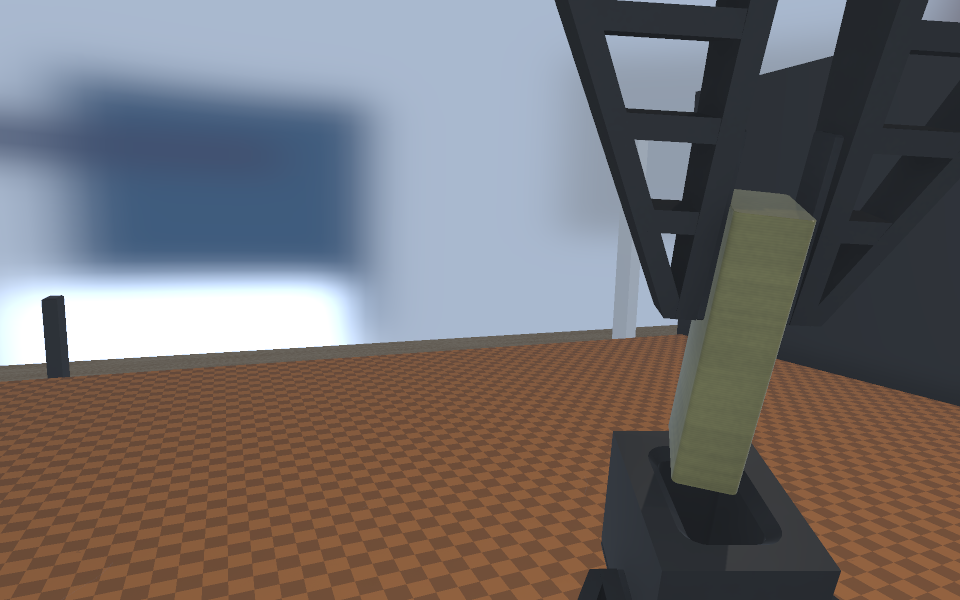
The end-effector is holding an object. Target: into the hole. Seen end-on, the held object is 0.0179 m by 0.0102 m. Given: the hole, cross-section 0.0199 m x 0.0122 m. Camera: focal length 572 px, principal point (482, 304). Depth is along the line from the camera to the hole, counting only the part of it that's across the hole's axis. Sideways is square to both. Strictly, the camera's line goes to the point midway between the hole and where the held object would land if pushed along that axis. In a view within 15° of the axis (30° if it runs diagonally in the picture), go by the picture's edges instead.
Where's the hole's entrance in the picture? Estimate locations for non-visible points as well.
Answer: (709, 489)
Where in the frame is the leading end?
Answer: (699, 455)
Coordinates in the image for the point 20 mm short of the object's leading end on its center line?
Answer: (725, 354)
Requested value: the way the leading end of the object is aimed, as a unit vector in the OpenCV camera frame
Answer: [-0.06, 0.92, 0.39]
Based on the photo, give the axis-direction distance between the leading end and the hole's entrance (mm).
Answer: 3.1
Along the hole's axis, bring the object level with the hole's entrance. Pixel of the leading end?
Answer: (697, 470)
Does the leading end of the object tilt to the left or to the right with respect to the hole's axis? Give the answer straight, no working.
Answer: Left
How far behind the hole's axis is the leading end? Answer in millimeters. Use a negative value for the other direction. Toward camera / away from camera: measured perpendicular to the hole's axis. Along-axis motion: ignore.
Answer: 4.5
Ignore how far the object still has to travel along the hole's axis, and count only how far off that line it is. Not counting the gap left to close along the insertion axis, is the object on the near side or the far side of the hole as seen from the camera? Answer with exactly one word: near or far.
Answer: far
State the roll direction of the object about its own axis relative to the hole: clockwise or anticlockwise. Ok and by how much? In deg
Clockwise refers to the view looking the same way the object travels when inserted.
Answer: 15 degrees clockwise
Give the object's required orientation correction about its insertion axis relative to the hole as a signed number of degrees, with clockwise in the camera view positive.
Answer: -15°
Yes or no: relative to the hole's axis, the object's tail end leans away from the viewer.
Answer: Yes
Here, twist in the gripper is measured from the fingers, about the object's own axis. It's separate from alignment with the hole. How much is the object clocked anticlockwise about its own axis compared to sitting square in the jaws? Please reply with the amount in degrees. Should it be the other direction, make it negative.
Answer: -15
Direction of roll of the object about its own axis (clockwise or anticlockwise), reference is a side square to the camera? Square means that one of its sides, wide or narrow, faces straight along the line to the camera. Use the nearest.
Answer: Anticlockwise
